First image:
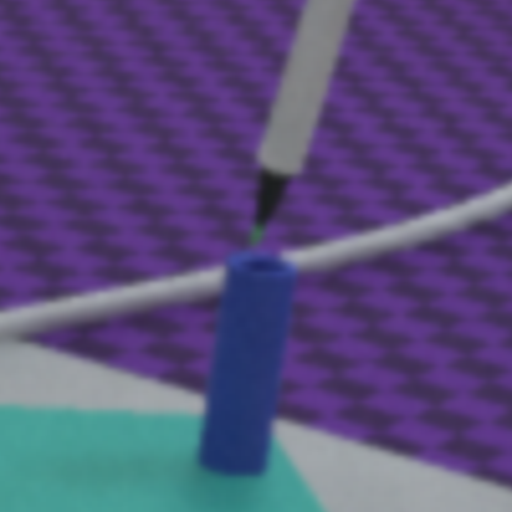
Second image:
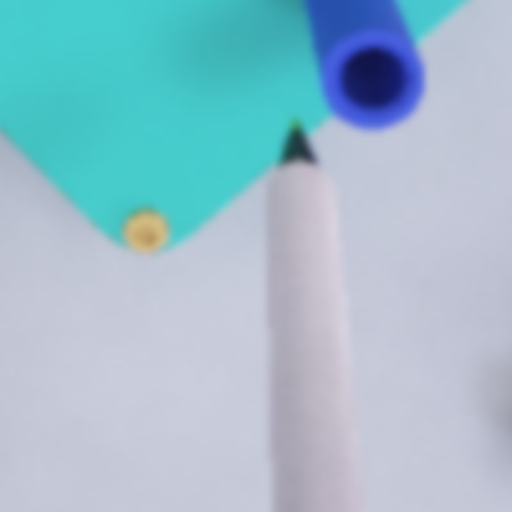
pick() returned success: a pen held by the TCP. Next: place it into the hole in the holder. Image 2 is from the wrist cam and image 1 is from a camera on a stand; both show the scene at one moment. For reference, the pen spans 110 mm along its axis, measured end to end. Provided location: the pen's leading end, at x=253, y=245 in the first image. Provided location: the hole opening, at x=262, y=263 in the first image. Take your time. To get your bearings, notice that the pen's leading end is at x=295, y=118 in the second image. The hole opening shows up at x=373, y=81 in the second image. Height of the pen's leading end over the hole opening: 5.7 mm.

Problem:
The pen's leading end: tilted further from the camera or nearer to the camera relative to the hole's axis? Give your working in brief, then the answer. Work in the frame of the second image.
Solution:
Leading end at x=295, y=118
50 mm back along its center line: x=313, y=428
If it were straight, that would be at x=326, y=337
The difference has a component of 91.0 px further from the camera
At about 11.13 px/mm, that's 91.0 / 11.13 = 8.2 mm
Its tail end leans asin(8.2 / 50) = 9° that way, so its leading end points nearer to the camera
So: nearer

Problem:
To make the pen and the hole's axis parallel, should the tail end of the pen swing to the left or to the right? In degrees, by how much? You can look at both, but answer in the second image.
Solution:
3° right

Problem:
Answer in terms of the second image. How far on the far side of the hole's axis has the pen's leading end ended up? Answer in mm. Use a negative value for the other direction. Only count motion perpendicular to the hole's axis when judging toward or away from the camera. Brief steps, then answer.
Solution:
The second image: leading end at x=295, y=118, hole at x=373, y=81
The first image: leading end at x=253, y=245, hole at x=262, y=263
Let g be the gap along the axis, d the offset away from the second image's camera, and s the offset to the right in the second image
s ≈ -9.5 mm
In the second image it looks 1.7 mm out along the axis: 0.34 g + 0.94 d + 0.07 s = 1.7
In the first image it looks 2.7 mm out along the axis: 0.96 g - 0.07 d + 0.28 s = 2.7
Solving: g = 5.6 mm, d = 0.5 mm
So: +0.5
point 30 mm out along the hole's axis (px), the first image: x=288, y=90
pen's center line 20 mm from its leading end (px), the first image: x=288, y=135
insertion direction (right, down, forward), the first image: [-0.16, 0.96, 0.23]
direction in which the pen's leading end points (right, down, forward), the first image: [-0.31, 0.90, 0.31]
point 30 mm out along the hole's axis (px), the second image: x=404, y=183
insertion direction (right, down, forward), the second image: [0.04, -0.25, 0.97]
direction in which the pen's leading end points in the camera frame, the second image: [0.06, -0.41, 0.91]
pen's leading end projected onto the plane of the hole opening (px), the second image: x=293, y=101
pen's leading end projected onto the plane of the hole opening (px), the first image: x=248, y=278
